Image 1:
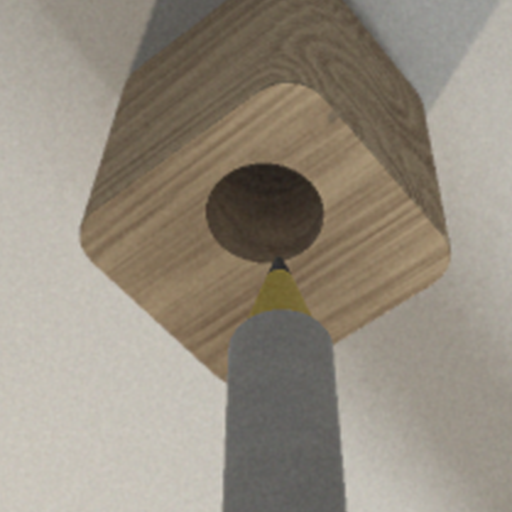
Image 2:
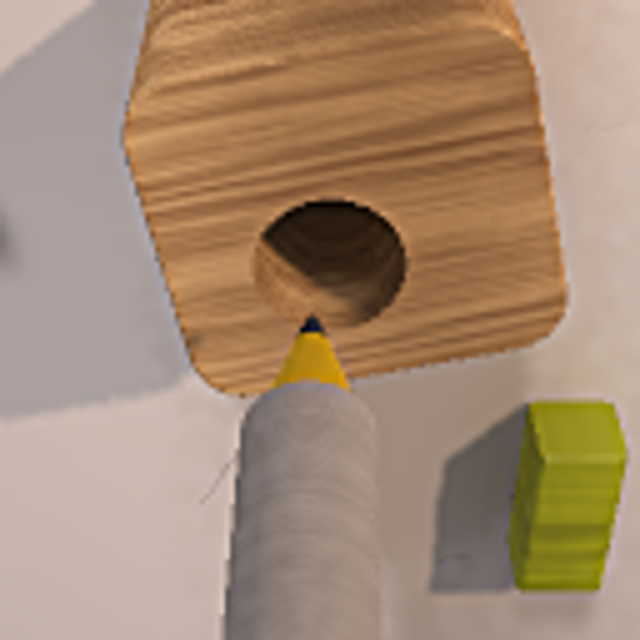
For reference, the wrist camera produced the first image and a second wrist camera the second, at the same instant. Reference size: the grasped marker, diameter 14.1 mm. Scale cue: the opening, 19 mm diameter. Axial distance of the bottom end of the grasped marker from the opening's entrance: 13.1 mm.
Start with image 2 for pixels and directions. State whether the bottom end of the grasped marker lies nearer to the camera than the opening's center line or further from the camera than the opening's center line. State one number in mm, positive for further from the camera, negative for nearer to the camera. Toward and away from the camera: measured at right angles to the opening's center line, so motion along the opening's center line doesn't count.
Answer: -1

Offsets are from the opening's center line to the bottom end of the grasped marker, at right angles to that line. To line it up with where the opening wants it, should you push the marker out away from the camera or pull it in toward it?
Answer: Push out

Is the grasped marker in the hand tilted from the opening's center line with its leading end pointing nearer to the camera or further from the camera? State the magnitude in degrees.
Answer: 1° further

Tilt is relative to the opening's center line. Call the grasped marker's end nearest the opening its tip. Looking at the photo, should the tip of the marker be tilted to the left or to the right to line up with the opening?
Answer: To the left.

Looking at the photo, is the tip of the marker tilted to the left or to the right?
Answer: To the right.

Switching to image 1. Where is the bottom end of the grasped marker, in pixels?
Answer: x=278, y=260

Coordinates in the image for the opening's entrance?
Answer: x=265, y=214

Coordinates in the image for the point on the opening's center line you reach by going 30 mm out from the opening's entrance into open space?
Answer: x=258, y=330

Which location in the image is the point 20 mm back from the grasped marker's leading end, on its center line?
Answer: x=280, y=344

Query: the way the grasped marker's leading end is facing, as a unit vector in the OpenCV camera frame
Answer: [-0.05, -0.55, 0.83]

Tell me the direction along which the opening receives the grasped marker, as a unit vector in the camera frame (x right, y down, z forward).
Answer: [-0.01, -0.55, 0.84]

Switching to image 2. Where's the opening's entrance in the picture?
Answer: x=329, y=266

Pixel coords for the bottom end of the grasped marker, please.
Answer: x=312, y=320

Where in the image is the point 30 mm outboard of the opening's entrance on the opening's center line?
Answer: x=336, y=419

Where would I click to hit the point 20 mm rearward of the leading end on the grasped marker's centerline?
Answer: x=309, y=428

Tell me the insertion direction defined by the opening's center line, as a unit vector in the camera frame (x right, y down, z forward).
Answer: [-0.01, -0.55, 0.84]

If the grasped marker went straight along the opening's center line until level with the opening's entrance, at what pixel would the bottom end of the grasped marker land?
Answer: x=311, y=260

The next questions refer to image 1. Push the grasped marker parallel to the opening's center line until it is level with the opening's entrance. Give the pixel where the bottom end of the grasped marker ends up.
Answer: x=280, y=213
